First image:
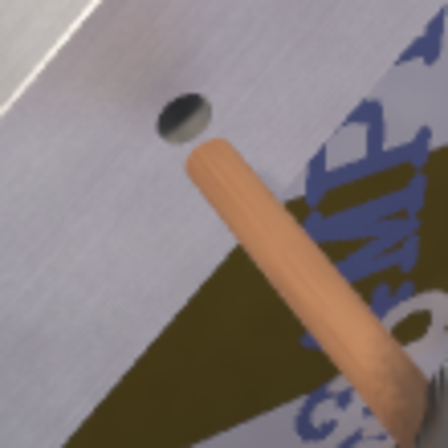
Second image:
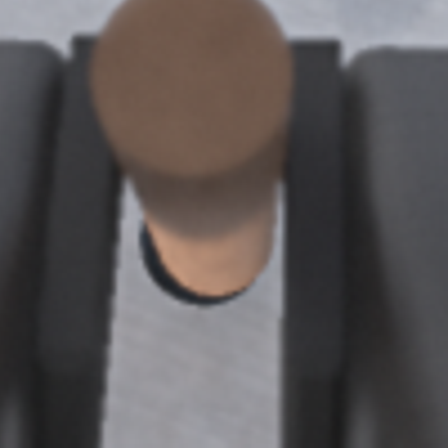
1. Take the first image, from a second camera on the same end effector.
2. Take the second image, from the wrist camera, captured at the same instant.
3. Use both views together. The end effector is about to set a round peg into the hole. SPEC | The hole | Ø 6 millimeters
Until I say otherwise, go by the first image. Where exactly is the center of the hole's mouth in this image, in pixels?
(184, 119)
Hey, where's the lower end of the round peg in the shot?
(210, 160)
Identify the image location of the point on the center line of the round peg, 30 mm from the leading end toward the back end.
(375, 365)
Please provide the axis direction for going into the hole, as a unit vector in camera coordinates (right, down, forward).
[-0.59, -0.55, 0.59]
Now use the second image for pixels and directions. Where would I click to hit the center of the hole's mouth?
(204, 238)
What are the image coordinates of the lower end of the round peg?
(216, 233)
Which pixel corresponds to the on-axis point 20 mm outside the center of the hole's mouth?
(197, 204)
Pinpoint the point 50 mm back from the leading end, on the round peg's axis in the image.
(198, 113)
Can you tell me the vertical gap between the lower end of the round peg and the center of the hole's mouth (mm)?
6.4 mm
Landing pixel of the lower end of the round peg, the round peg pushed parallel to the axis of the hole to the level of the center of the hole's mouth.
(218, 243)
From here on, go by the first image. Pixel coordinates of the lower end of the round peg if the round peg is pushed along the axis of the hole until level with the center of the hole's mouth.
(180, 124)
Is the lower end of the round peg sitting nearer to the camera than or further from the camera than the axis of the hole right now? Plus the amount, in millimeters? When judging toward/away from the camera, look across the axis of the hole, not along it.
Further, 0.2 mm
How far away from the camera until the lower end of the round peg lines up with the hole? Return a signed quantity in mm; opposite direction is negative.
-0.2
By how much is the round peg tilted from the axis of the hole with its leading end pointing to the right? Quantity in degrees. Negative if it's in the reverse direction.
0
